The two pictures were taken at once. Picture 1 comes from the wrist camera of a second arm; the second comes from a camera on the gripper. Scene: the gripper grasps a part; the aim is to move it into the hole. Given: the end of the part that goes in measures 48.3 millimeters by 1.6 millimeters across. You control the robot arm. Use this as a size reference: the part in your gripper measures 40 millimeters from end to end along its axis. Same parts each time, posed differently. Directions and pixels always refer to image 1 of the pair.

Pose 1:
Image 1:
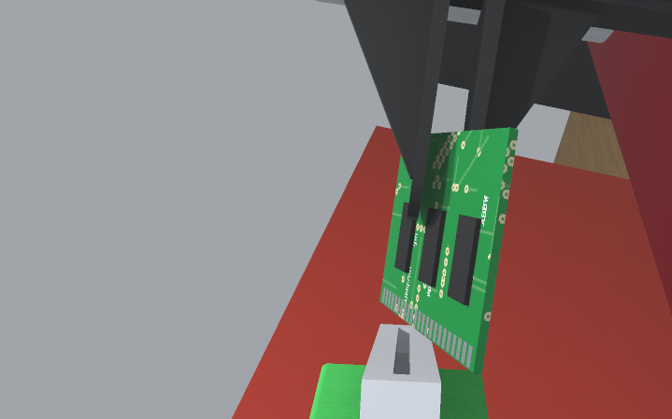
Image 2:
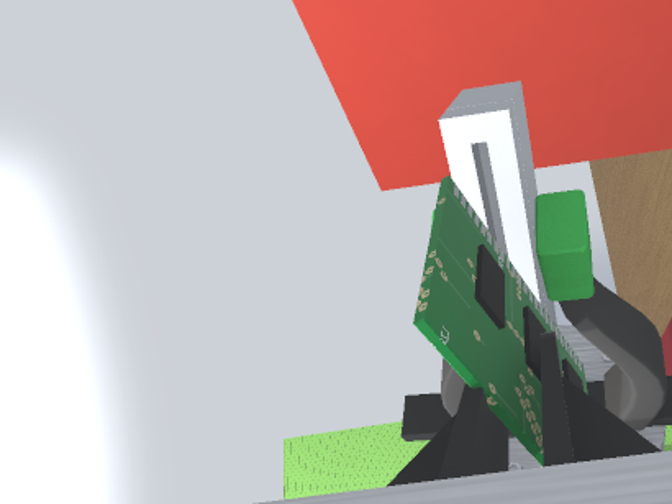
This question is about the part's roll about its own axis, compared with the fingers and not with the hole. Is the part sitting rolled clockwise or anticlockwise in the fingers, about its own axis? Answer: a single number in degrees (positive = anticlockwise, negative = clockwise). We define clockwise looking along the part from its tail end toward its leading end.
21
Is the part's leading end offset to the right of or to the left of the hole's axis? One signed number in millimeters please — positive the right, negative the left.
3.4
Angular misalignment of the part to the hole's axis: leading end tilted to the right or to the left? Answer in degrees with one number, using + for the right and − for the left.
-6
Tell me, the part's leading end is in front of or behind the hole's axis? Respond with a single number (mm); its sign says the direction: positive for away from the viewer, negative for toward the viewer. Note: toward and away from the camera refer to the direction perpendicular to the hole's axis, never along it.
-0.6
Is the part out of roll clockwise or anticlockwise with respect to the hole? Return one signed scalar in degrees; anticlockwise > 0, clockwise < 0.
21
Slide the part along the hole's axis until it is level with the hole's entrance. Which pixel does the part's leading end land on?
(420, 347)
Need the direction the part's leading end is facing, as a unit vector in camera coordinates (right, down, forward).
[-0.14, 0.99, 0.03]

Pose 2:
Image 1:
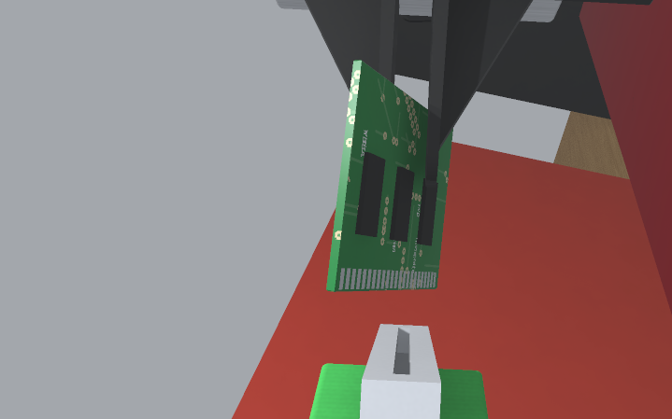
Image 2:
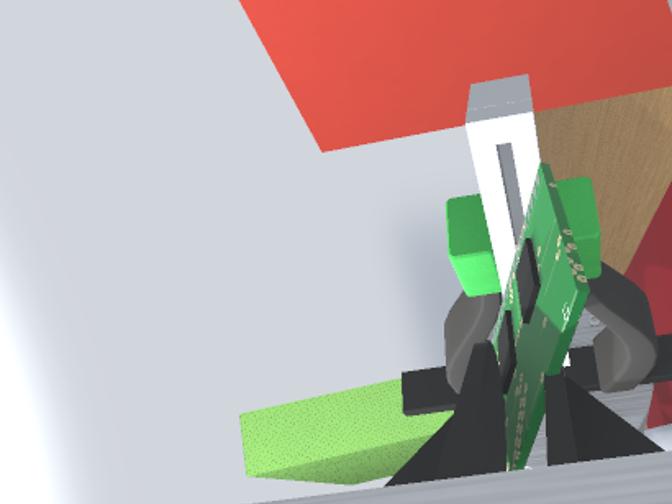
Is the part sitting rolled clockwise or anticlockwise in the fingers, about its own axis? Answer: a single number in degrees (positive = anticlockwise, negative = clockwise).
-23
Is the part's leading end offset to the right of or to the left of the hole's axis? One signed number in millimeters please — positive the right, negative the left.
-2.9
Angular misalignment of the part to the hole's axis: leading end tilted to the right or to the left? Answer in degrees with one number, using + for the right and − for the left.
-3
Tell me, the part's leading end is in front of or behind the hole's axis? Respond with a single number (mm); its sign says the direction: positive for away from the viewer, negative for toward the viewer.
1.9
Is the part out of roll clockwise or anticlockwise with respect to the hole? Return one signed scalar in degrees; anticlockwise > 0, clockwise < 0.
-24
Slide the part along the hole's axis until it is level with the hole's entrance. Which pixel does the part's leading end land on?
(388, 343)
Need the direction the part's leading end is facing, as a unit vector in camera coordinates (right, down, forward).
[-0.11, 0.99, -0.09]

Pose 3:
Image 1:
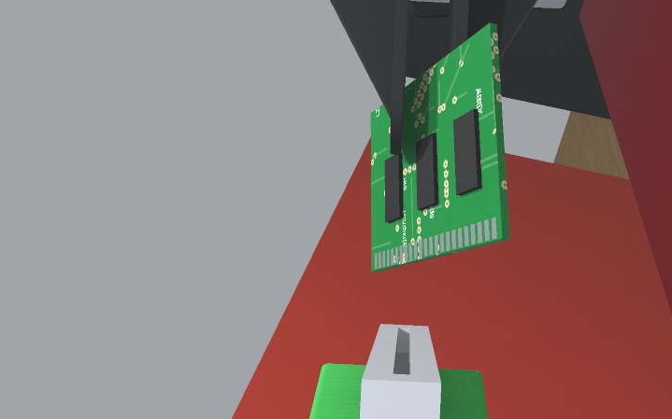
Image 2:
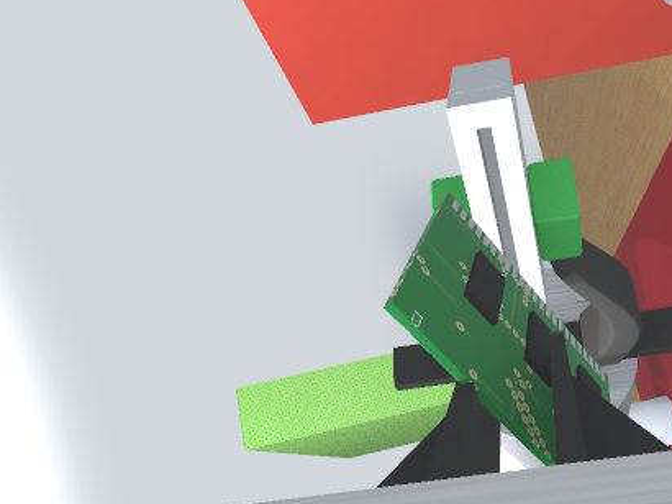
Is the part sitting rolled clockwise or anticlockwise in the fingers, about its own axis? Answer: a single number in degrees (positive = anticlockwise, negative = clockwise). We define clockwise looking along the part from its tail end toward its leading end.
29
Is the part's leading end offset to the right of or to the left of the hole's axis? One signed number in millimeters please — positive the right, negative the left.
4.3
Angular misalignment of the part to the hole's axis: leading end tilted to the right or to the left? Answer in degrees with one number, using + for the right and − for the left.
4
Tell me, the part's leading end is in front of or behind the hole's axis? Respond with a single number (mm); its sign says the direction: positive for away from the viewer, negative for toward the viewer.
-0.8
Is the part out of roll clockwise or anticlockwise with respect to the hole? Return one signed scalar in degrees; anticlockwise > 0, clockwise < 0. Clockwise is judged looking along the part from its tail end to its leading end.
30
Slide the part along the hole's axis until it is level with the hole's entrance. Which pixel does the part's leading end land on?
(424, 347)
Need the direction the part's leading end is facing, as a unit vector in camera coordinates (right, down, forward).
[0.02, 0.97, -0.23]

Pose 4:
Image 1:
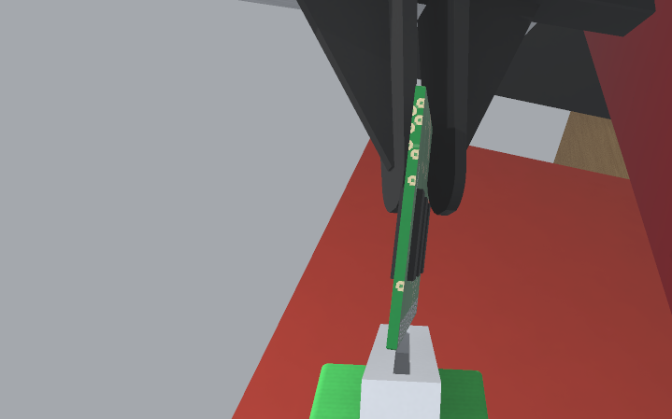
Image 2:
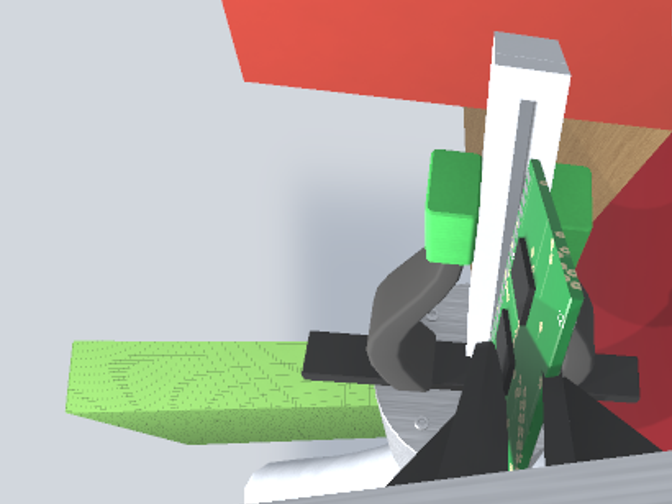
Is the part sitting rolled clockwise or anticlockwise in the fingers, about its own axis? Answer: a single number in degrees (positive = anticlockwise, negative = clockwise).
-21
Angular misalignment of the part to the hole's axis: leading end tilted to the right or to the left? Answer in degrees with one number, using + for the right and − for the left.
-4
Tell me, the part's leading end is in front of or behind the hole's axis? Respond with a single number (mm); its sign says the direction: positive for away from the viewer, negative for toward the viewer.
-6.9
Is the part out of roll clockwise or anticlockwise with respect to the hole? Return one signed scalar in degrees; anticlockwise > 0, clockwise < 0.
-4
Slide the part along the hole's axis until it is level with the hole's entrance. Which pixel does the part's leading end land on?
(403, 352)
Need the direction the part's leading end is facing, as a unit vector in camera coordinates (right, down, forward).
[-0.11, 0.99, -0.07]
